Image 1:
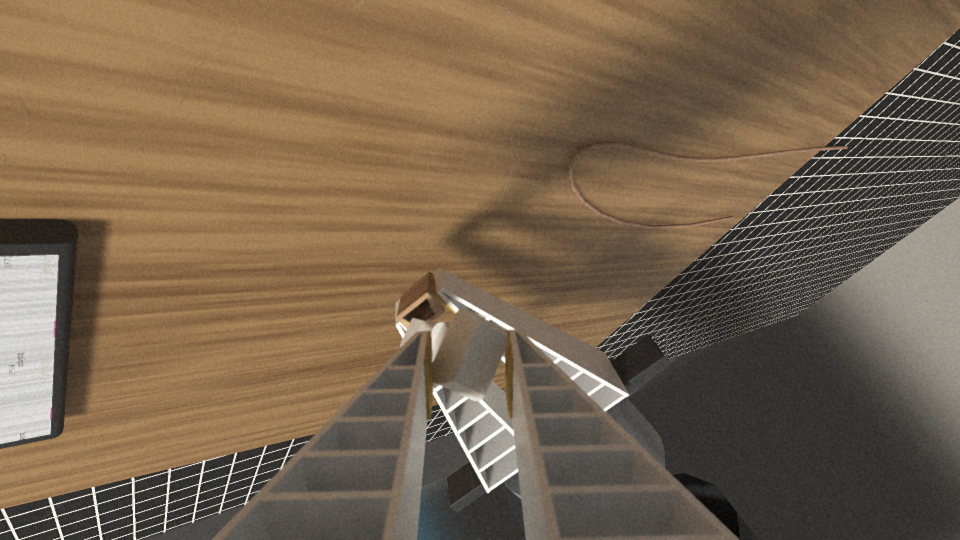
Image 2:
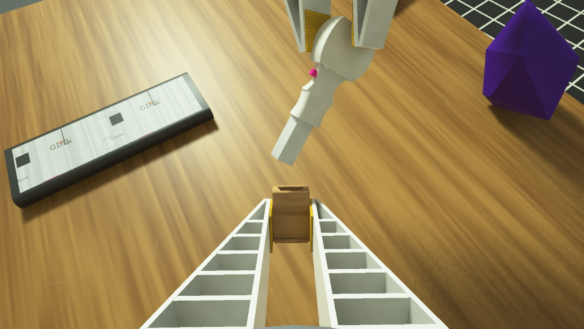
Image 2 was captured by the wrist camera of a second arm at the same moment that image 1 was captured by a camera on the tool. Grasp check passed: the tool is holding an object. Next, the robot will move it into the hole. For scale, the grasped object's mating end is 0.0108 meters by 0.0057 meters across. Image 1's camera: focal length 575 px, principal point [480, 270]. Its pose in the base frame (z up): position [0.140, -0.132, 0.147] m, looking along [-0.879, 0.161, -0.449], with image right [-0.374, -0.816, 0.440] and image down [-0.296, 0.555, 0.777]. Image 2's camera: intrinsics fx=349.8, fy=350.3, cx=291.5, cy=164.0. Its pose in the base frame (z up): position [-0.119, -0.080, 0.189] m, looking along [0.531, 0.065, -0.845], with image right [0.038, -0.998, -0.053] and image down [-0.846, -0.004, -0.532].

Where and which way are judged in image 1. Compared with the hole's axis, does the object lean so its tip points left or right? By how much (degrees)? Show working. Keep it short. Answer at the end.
Tip at [412, 334]
50 mm back along its center line: [465, 353]
If it were straight, that would be at [400, 415]
The difference has a component of 56.4 px right
At about 3.62 px/mm, that's 56.4 / 3.62 = 15.6 mm
Its back end leans asin(15.6 / 50) = 18° that way, so its tip points left
Answer: 18° left
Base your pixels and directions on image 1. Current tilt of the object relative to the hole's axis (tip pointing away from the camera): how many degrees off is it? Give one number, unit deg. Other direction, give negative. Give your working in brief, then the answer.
Tip at [412, 334]
50 mm back along its center line: [465, 353]
If it were straight, that would be at [400, 415]
The difference has a component of 57.8 px toward the camera
At about 3.17 px/mm, that's 57.8 / 3.17 = 18.2 mm
Its back end leans asin(18.2 / 50) = 21° that way, so its tip points away from the camera
Answer: 21
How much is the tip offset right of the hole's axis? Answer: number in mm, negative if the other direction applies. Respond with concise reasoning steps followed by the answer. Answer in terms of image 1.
Tip at [412, 334], hole at [420, 314]
Gap along the axis ≈ 12.3 mm
Pushed straight in, it lands at [414, 320]
Its miss has a component of 5.0 px left
Scale that way ≈ 2.67 px/mm
Offset = 5.0 / 2.67 = 1.9 mm
Answer: -1.9
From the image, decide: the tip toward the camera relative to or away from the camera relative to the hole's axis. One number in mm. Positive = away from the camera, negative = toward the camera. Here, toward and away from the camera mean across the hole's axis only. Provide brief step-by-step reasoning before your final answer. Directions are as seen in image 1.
Image 1: tip at [412, 334], hole at [420, 314]
Image 2: tip at [282, 160], hole at [290, 188]
Let g be the gap along the axis, d the offset away from image 1's camera, and s the offset to the right in image 1
s ≈ -1.9 mm
In image 1 it looks 7.5 mm out along the axis: 0.41 g + 0.91 d + 0.01 s = 7.5
In image 2 it looks 11.7 mm out along the axis: 0.96 g - 0.19 d - 0.21 s = 11.7
Solving: g = 12.3 mm, d = 2.7 mm
Answer: 2.7
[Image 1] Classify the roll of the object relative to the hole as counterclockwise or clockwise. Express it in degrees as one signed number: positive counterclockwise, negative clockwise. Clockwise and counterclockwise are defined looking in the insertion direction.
19
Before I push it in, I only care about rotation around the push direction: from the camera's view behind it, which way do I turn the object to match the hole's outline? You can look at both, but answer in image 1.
Clockwise
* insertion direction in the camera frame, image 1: [-0.04, -0.34, 0.94]
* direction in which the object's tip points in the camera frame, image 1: [-0.40, 0.00, 0.91]
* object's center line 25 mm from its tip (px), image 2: [310, 109]
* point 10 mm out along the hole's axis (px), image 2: [290, 166]
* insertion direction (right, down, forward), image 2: [0.01, 0.98, 0.22]
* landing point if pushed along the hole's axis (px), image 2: [283, 188]
